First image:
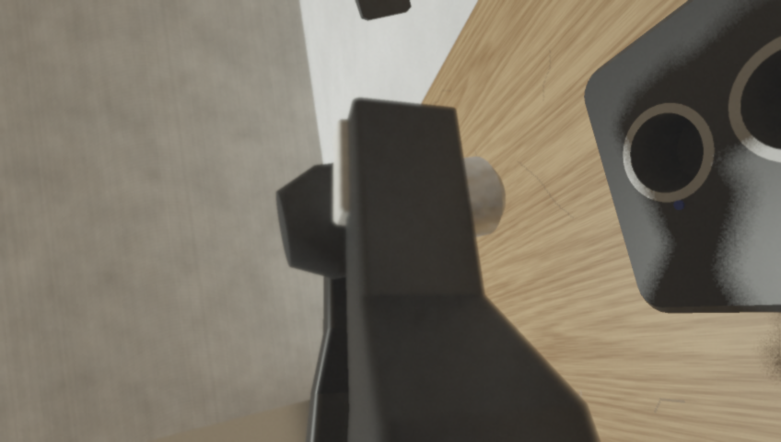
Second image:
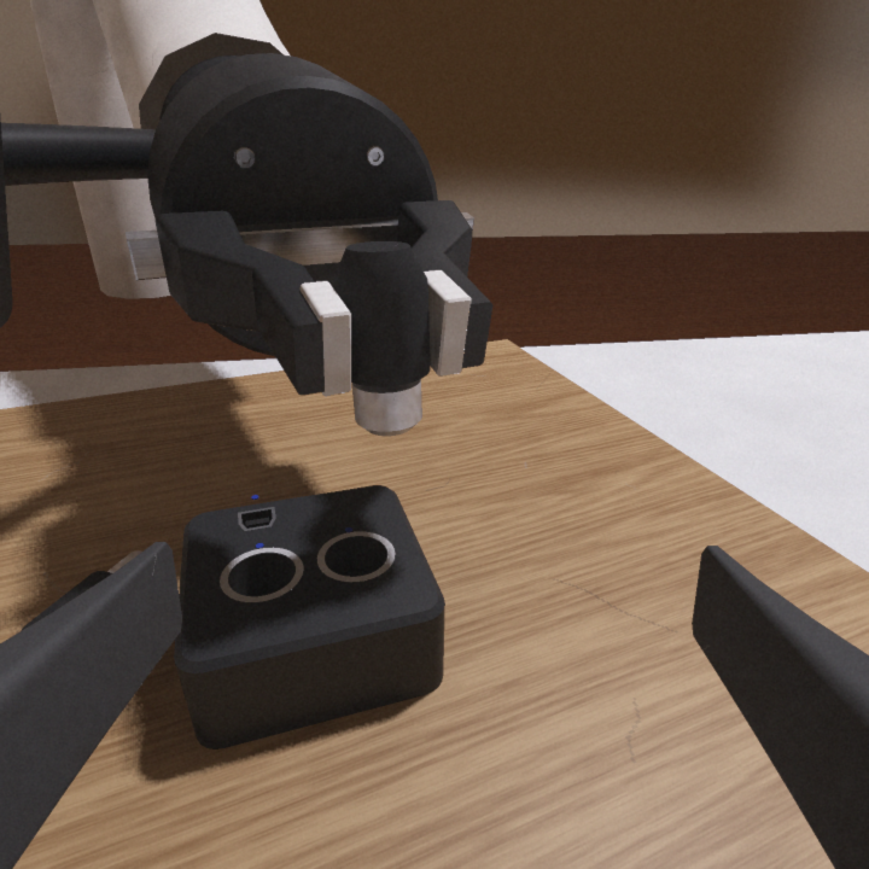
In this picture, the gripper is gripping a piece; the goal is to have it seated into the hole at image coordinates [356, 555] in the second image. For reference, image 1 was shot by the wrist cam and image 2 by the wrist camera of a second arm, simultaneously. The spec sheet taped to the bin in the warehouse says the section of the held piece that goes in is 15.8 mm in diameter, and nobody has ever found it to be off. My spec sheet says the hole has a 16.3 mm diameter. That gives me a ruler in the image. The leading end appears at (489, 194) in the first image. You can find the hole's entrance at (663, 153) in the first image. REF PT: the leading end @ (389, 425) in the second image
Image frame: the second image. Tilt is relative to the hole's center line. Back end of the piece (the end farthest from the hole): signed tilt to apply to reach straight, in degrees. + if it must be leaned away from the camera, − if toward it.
-2°
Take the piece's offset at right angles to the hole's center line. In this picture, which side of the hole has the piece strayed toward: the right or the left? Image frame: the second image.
It has strayed toward the right.
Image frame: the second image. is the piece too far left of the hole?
no
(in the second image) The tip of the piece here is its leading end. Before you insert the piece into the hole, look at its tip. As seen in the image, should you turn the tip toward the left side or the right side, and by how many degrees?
The left side, 2 degrees
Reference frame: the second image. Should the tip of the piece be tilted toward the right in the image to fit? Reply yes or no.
no
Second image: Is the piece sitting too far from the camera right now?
Yes
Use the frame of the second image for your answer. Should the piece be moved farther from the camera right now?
No
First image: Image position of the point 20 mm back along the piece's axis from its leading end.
(397, 209)
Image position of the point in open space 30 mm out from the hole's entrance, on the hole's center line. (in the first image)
(540, 167)
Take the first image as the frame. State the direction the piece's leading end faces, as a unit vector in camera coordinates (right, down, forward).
[0.93, -0.16, 0.32]
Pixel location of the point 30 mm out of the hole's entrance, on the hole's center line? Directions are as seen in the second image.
(349, 455)
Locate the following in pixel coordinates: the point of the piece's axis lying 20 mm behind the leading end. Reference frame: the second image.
(384, 344)
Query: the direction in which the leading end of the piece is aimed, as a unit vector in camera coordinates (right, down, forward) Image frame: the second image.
[0.02, 0.89, 0.46]
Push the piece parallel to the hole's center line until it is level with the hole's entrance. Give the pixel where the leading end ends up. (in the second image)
(393, 544)
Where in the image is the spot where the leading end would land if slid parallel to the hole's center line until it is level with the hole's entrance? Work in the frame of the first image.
(626, 176)
